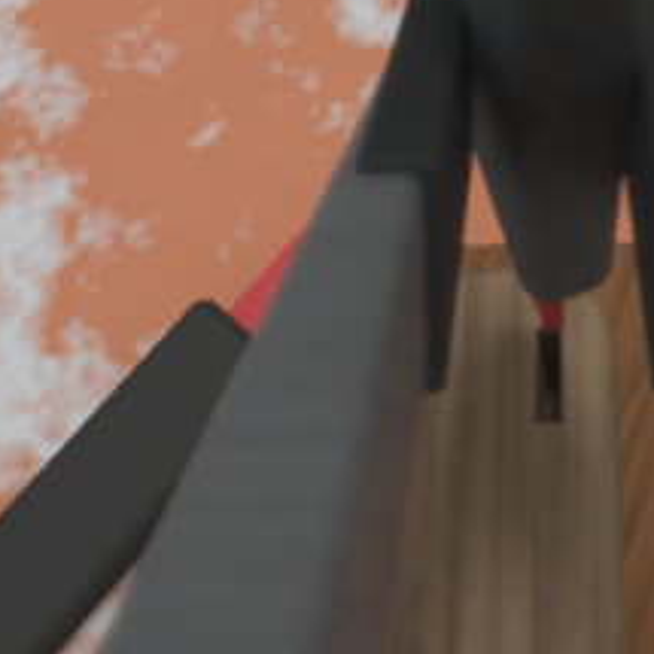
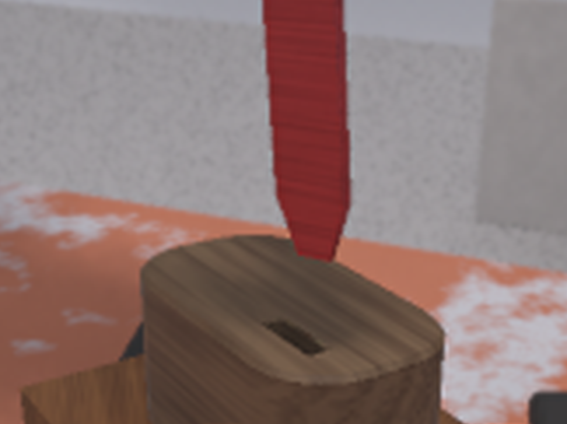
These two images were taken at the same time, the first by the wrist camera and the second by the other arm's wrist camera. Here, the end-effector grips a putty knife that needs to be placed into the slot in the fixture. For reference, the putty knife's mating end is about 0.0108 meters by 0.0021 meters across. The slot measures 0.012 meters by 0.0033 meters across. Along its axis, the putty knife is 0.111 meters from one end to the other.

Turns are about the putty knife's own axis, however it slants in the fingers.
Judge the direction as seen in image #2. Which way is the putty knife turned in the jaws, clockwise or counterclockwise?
Counterclockwise
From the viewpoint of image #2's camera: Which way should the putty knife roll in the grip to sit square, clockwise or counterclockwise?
Clockwise
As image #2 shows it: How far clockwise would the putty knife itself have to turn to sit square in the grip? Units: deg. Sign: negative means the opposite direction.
+20
